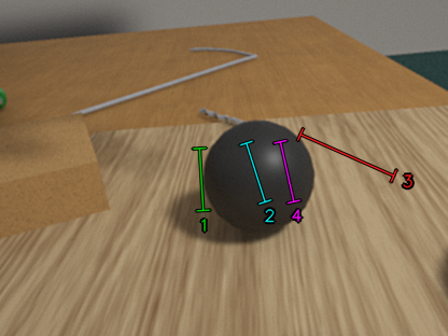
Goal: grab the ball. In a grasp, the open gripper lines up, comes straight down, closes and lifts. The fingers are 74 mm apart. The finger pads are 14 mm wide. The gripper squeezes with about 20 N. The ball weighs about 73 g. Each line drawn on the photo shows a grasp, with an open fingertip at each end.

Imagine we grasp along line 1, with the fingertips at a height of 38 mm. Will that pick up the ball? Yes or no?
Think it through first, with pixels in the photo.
Open fingertips: [199, 148] and [203, 210]
Way in: clear.
The fingers overlap it by 12 mm from their tips.
They meet a corner or a slope.
That's too steep for friction to hold.
Answer: No
